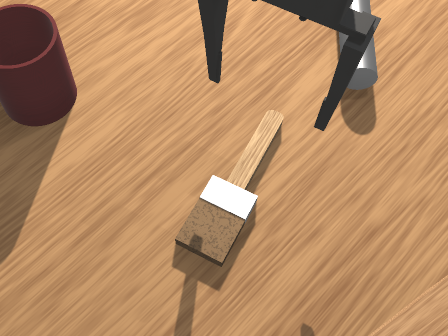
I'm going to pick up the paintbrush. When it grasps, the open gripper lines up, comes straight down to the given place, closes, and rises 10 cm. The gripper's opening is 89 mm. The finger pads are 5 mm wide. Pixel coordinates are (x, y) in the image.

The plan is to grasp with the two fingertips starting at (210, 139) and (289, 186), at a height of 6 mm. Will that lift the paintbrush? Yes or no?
Yes
